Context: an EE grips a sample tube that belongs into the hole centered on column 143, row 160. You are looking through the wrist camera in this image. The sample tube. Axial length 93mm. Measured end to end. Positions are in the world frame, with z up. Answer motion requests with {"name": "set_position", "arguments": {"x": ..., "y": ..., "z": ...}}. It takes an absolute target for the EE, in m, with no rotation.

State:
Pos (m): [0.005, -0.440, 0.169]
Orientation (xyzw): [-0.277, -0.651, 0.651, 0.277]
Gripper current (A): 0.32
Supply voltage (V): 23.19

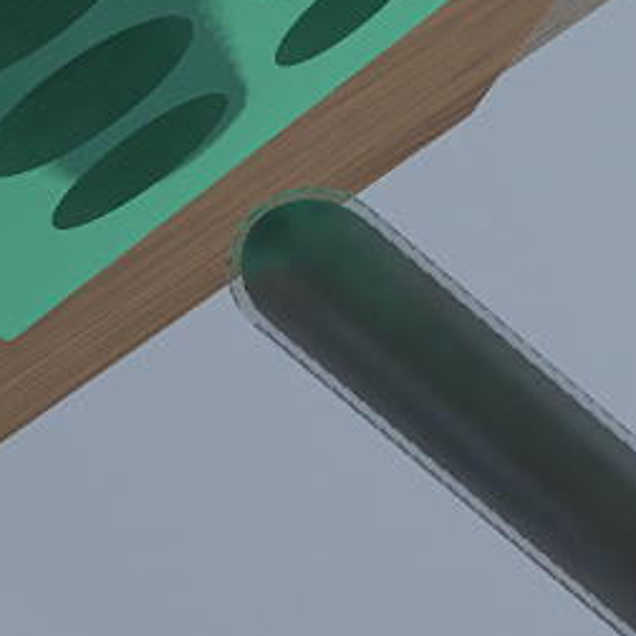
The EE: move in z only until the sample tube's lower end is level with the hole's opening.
{"name": "set_position", "arguments": {"x": 0.005, "y": -0.440, "z": 0.162}}
